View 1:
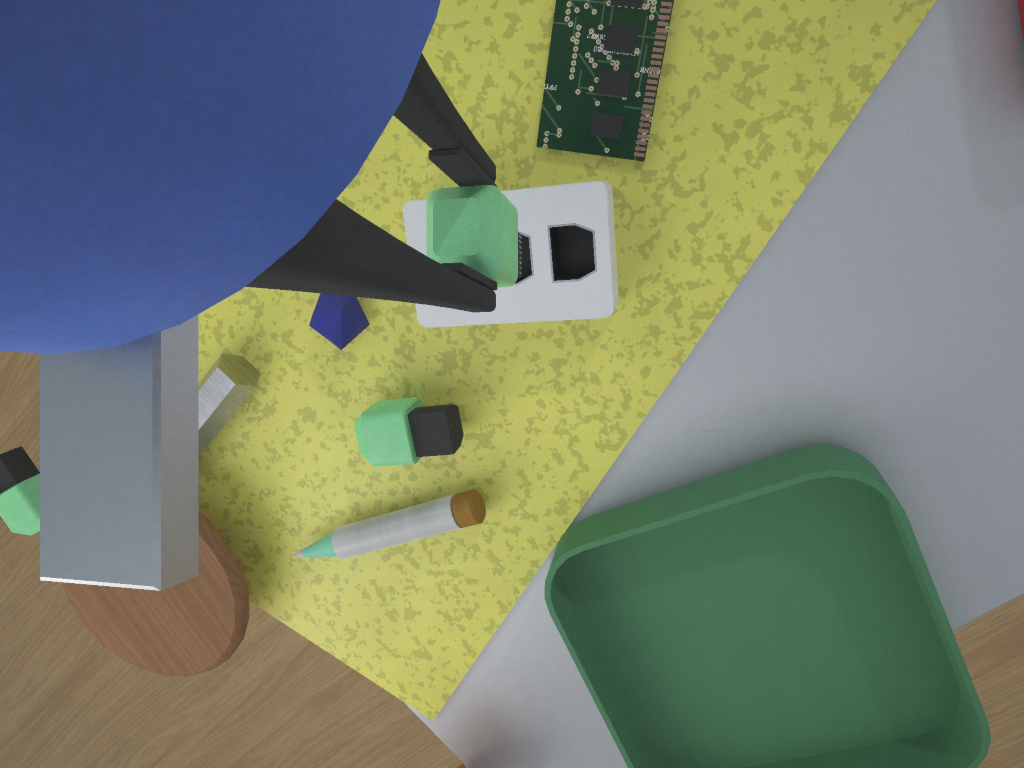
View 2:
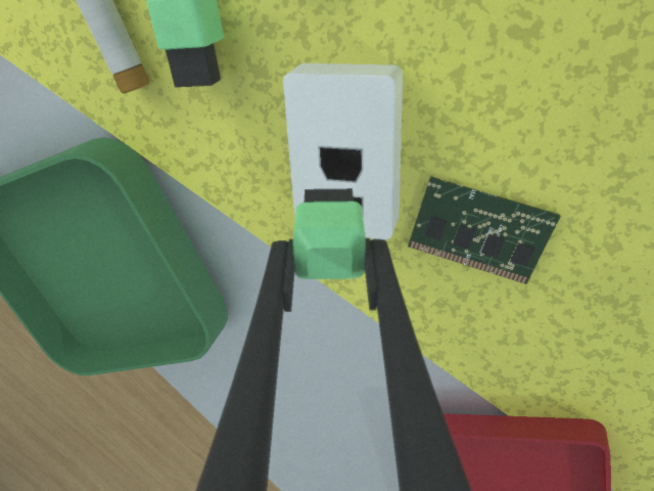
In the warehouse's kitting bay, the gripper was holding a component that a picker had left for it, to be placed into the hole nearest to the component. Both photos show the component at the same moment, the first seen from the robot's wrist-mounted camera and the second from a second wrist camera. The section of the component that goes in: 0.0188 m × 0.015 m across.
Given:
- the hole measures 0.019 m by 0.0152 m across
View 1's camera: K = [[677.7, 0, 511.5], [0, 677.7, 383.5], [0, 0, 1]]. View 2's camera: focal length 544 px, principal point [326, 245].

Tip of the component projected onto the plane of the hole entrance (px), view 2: [348, 174]
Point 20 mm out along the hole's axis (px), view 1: [496, 264]
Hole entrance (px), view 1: [510, 257]
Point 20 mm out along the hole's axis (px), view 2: [328, 183]
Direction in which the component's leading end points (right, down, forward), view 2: [0.00, -0.52, 0.85]
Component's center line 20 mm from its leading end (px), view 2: [329, 230]
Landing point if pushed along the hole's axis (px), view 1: [520, 247]
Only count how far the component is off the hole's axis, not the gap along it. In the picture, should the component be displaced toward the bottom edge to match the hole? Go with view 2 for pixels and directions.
No
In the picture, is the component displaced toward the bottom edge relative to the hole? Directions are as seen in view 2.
Yes
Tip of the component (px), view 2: [328, 205]
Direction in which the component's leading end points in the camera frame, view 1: [0.24, 0.00, 0.97]
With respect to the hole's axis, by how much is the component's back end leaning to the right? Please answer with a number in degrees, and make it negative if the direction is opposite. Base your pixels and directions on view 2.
16.5
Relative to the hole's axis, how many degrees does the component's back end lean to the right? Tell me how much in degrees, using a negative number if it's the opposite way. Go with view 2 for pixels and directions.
16.5
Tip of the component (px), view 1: [498, 257]
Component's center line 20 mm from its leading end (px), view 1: [480, 244]
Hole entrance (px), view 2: [340, 164]
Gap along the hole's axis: 31.5 mm
